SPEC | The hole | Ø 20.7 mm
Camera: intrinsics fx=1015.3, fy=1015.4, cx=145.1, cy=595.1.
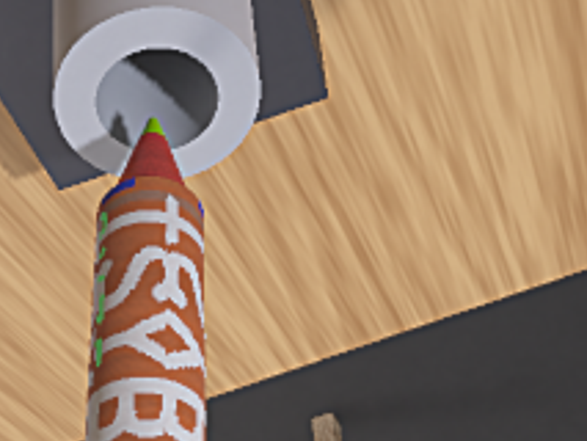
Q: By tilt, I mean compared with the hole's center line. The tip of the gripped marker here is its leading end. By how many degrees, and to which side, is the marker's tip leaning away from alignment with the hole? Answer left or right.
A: 3 degrees, right

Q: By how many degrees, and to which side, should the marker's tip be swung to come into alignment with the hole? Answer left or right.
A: 3 degrees, left

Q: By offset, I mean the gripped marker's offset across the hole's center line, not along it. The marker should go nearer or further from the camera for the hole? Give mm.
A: Nearer, 1.2 mm.

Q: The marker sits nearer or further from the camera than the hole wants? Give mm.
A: Further, 1.2 mm.

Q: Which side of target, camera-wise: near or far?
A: Far.

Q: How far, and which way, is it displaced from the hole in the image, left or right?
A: 0.9 mm left

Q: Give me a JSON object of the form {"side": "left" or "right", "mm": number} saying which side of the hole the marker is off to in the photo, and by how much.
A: {"side": "left", "mm": 0.9}

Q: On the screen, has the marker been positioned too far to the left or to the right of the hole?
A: It has been positioned too far to the left.
